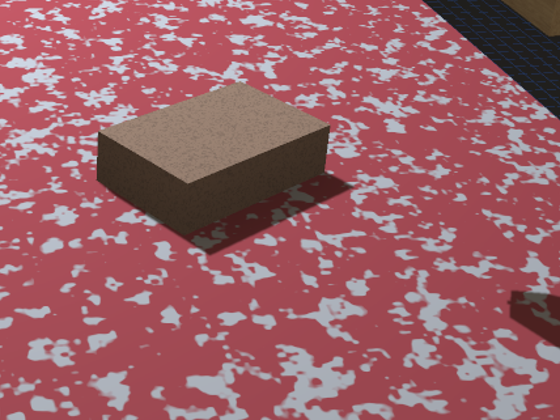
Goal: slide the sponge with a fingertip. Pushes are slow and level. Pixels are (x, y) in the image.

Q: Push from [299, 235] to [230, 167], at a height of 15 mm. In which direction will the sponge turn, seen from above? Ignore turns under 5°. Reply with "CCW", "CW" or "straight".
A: straight
